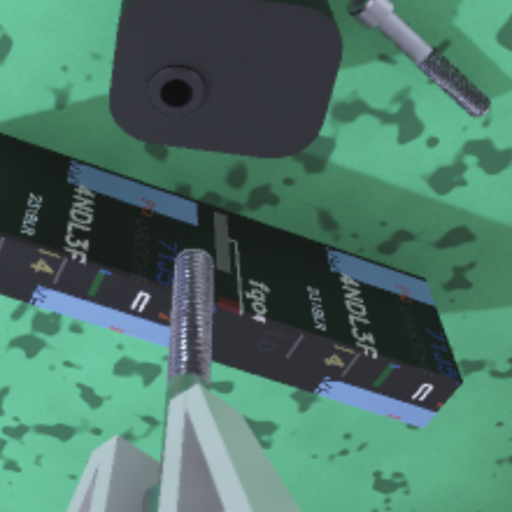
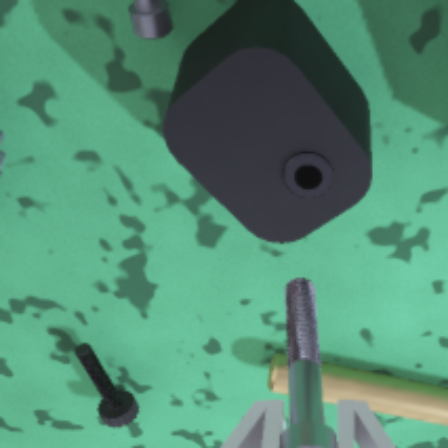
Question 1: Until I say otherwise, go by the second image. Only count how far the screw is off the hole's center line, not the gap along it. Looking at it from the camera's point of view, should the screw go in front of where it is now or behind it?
behind

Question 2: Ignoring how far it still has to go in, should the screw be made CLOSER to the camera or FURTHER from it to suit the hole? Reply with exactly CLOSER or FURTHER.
FURTHER

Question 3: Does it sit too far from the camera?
No.

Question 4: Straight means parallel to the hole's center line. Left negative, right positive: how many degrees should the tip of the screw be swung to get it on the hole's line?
4.3°

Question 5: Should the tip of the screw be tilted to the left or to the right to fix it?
The tip should be tilted to the right.
